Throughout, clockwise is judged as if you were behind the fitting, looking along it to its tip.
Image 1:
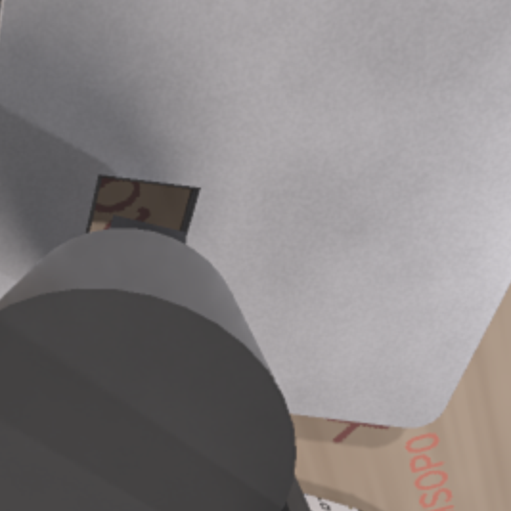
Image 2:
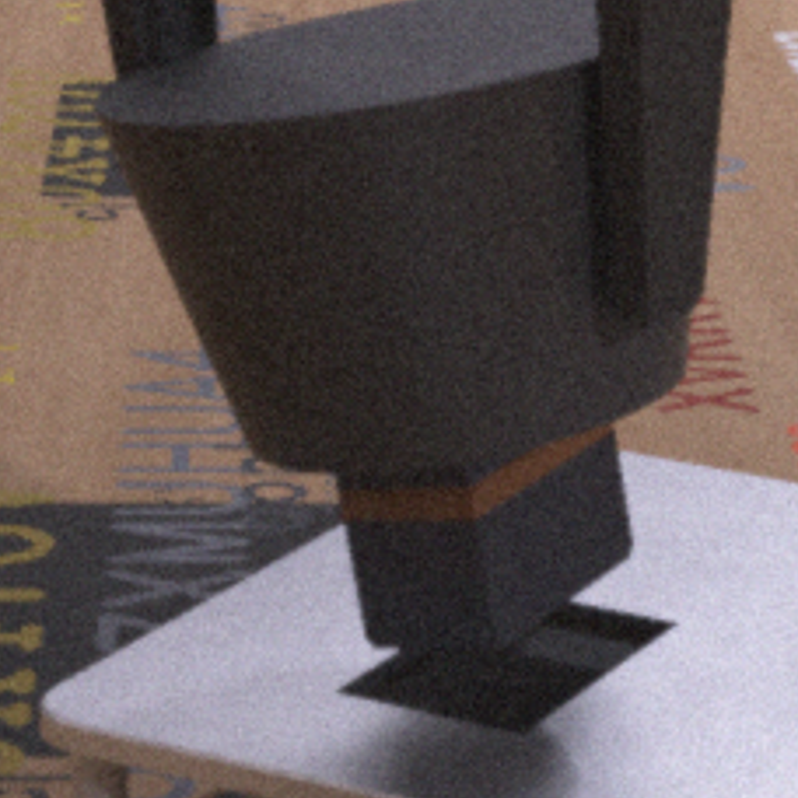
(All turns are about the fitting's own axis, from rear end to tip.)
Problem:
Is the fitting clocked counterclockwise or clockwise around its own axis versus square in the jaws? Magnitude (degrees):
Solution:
counterclockwise, 13°

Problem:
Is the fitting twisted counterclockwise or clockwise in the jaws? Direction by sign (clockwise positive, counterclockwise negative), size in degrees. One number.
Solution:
-13
